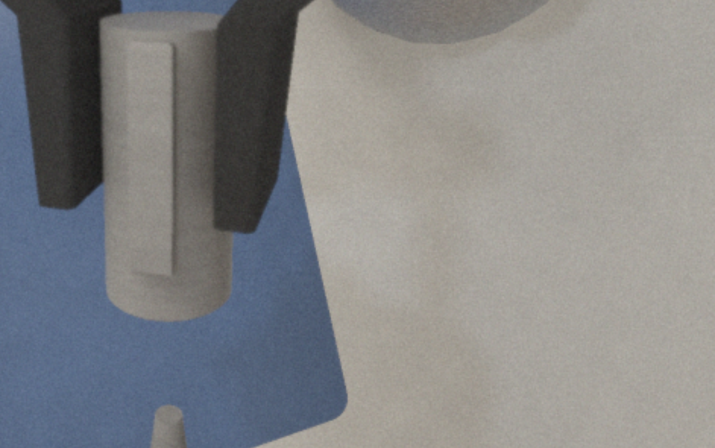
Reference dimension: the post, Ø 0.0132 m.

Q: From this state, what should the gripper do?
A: It's lined up and straight, so slide it straight on.
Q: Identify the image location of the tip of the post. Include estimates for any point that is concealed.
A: [168, 414]
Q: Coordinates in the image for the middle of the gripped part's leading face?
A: [168, 287]
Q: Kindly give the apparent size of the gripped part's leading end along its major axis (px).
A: 126
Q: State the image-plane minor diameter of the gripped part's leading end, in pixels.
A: 65
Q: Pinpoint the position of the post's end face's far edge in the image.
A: [168, 404]
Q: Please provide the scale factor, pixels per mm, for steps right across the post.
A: 6.9
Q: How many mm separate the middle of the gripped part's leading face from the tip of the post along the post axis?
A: 20 mm
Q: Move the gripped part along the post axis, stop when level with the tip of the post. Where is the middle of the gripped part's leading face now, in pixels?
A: [168, 414]
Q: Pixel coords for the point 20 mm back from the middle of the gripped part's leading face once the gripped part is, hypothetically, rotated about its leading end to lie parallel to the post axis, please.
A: [168, 150]
